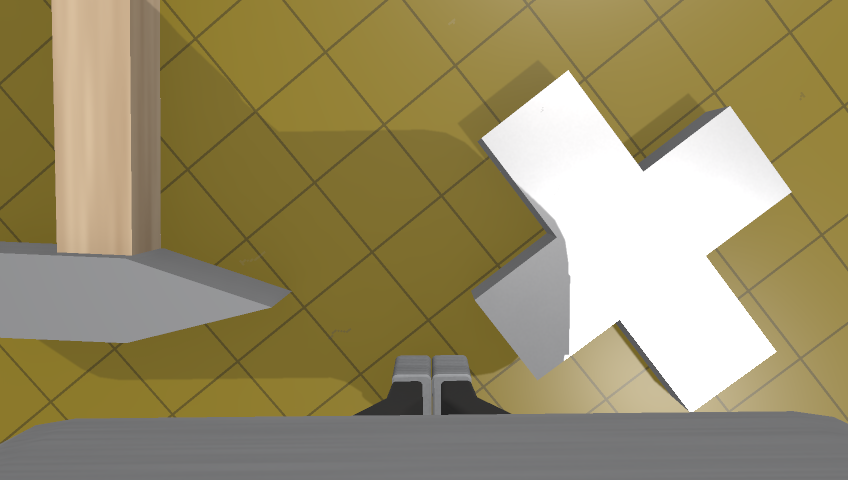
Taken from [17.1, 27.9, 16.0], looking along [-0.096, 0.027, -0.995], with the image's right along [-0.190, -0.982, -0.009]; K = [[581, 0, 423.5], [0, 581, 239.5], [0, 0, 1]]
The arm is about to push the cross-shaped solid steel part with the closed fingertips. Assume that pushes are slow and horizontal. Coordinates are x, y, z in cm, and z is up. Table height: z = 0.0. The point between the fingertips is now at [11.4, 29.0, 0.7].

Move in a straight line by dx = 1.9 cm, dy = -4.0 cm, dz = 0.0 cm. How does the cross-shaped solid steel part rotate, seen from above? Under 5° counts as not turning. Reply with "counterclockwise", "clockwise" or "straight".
straight
